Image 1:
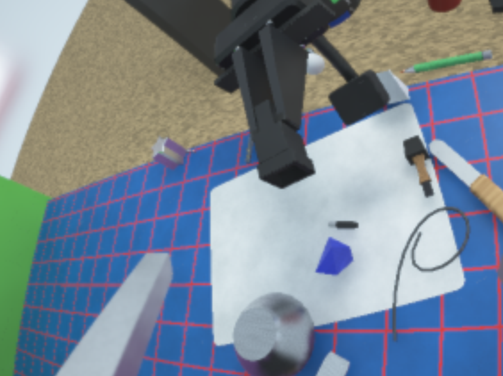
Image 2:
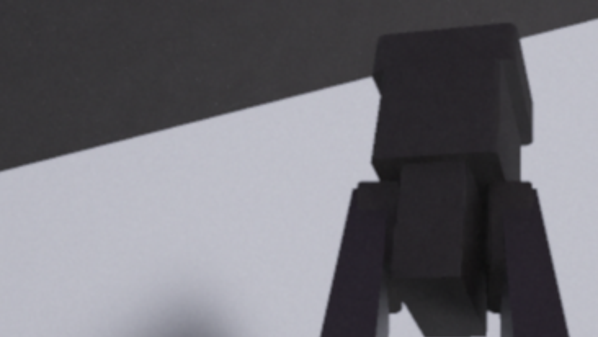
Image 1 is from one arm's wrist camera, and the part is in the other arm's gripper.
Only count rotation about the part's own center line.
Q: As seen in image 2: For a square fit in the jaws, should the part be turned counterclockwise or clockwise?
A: Clockwise
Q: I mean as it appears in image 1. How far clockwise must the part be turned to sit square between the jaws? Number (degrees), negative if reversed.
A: -12.2
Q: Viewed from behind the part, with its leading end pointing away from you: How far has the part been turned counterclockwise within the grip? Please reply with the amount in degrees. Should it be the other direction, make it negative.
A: 12.2
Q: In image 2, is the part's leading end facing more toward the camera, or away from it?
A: Away
